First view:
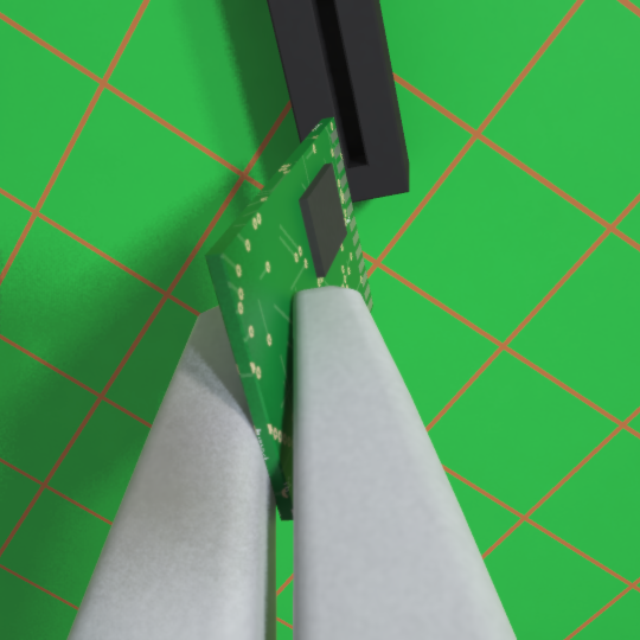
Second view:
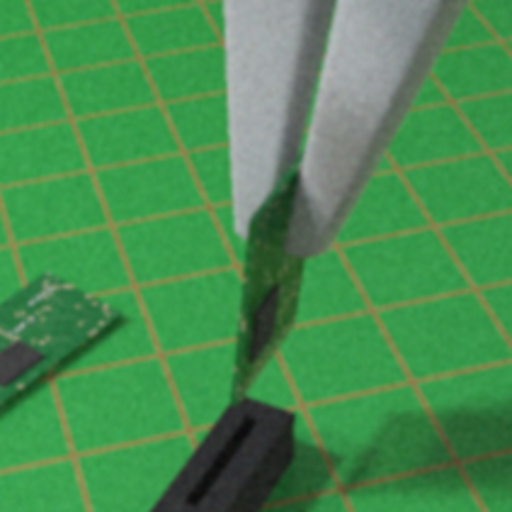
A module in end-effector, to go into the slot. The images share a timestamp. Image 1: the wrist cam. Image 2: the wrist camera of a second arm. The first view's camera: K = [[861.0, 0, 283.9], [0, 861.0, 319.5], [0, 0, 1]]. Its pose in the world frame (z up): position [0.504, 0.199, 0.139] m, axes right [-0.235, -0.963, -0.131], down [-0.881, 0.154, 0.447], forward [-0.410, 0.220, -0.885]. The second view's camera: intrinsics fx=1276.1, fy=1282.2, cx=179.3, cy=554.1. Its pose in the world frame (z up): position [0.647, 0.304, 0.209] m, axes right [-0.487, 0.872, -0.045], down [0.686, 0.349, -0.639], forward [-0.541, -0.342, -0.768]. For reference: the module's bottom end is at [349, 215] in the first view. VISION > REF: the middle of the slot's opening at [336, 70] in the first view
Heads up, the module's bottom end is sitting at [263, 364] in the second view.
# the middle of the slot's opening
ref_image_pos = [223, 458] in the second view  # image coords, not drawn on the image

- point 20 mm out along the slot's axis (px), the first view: [324, 102]
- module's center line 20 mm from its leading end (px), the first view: [318, 273]
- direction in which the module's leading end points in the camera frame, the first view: [0.24, -0.44, 0.87]
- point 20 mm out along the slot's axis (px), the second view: [221, 388]
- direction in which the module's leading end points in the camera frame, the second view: [-0.04, 0.58, 0.81]
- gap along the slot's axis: 13.2 mm
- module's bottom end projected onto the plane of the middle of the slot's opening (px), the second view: [263, 409]
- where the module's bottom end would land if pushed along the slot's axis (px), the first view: [354, 185]
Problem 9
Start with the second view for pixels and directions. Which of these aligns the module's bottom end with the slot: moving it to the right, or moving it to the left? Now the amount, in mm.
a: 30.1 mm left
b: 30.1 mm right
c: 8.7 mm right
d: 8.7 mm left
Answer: d
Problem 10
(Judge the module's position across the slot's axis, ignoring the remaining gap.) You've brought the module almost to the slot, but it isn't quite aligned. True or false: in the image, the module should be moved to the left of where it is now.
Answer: True
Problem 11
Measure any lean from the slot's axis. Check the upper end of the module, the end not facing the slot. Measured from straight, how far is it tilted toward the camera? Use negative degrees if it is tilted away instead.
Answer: 4°
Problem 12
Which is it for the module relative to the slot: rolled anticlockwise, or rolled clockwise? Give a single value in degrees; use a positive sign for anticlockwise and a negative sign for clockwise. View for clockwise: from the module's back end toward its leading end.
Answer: 0
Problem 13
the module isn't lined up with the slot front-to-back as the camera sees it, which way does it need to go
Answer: forward, toward the camera
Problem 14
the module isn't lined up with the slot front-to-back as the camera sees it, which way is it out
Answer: back, away from the camera
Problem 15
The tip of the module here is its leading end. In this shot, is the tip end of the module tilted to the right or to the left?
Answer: It's tilted to the left.
